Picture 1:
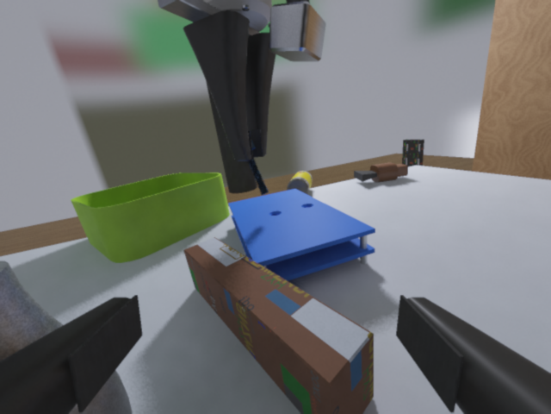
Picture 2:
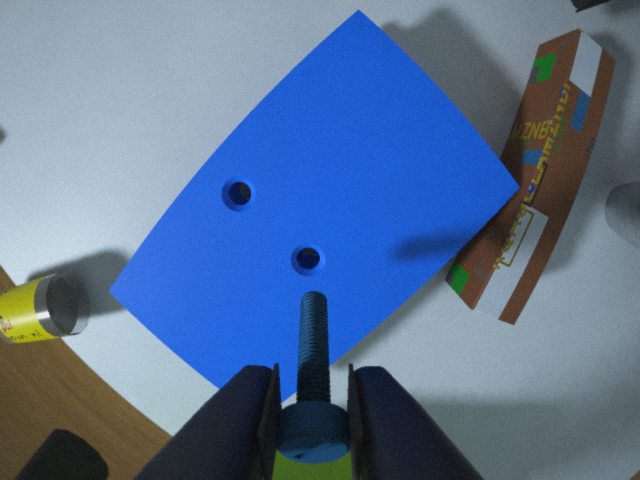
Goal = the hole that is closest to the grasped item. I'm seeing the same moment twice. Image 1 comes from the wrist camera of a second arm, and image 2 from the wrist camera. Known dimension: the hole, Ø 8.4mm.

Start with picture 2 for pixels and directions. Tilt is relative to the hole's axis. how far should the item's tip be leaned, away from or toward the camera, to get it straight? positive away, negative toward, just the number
+16°

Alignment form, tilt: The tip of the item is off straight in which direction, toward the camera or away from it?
The tip is off straight by 16° toward the camera.

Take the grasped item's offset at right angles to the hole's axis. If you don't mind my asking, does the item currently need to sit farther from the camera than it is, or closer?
closer

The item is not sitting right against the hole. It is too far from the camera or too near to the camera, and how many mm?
Too far from the camera, by 6.0 mm.

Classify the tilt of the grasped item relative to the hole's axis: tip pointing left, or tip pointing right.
Left

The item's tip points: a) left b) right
a
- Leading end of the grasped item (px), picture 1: (265, 193)
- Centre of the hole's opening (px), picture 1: (275, 213)
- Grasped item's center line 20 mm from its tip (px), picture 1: (256, 173)
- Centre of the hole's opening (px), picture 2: (308, 260)
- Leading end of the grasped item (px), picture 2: (314, 300)
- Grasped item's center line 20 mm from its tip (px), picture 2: (313, 350)
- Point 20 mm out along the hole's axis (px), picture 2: (305, 280)
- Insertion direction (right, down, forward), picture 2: [0.00, -0.24, 0.97]
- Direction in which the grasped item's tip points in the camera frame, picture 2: [-0.02, -0.49, 0.87]
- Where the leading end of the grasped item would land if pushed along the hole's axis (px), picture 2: (315, 277)
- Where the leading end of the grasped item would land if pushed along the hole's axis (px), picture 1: (268, 214)
